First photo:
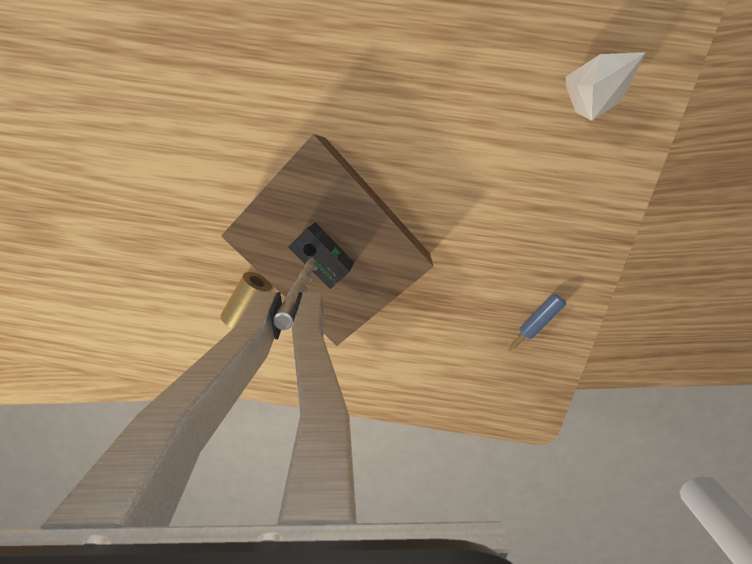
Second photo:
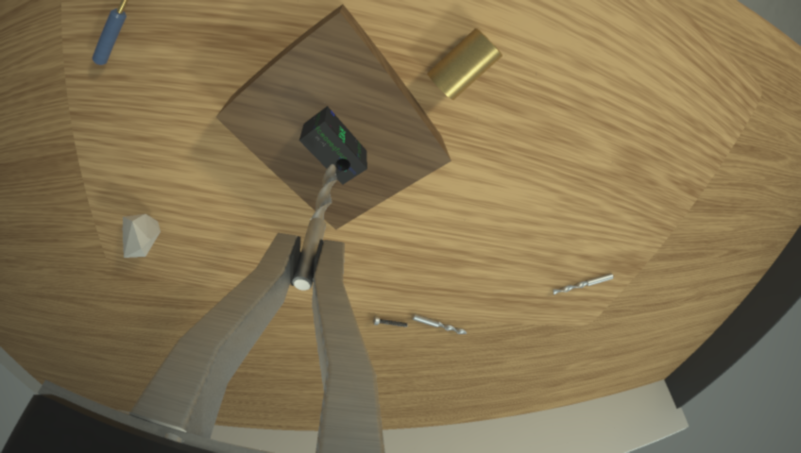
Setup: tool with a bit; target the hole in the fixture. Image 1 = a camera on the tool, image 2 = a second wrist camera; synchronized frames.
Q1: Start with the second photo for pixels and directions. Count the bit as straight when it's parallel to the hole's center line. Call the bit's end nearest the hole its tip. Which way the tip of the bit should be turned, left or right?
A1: It should be turned to the left.
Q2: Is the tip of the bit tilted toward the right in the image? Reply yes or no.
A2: yes
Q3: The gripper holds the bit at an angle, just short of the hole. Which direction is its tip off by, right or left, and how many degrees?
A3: Right, 6.0 degrees
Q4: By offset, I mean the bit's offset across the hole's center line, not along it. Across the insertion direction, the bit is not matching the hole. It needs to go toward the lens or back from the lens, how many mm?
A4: Back from the lens, 5.3 mm.
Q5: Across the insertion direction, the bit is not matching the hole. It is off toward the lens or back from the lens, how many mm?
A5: Toward the lens, 5.3 mm.
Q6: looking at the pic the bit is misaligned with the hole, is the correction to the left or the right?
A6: to the right
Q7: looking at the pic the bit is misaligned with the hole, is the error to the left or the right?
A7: to the left
